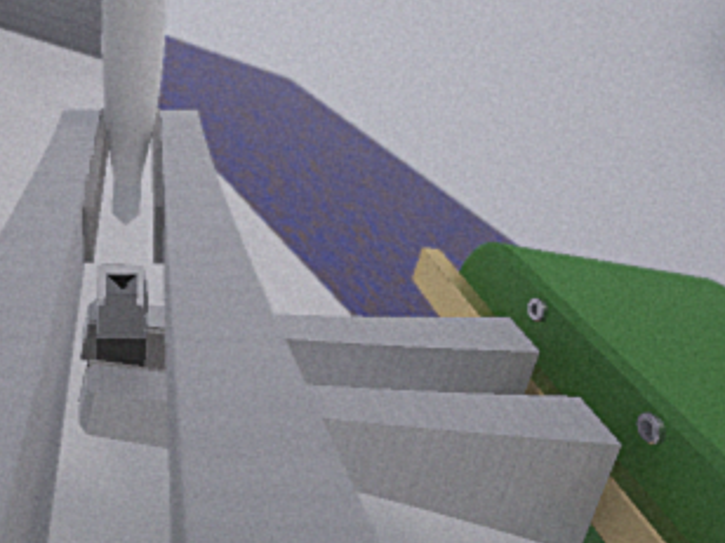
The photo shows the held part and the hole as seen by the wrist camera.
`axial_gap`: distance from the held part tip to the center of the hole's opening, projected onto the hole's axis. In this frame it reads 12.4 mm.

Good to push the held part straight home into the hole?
No. Twist the held part 4° counterclockwise, as seen from its rear end. Then guide it straight in.
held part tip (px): (125, 218)
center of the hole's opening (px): (122, 278)
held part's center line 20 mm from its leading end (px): (130, 114)
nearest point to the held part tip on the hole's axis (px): (125, 218)
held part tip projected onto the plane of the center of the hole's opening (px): (123, 278)
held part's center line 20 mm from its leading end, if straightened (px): (129, 114)
